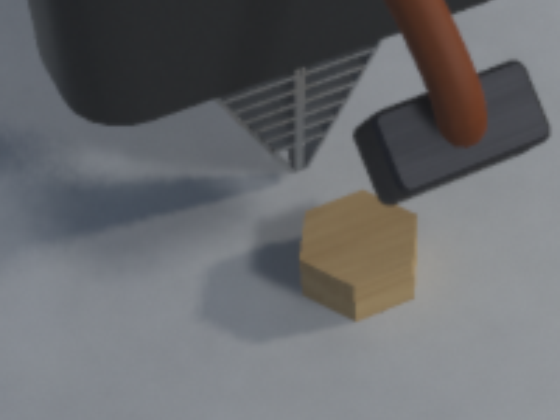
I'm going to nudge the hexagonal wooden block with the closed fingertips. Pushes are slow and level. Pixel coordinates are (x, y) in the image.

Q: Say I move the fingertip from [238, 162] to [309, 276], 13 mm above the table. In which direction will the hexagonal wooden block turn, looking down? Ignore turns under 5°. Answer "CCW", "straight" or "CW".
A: CCW
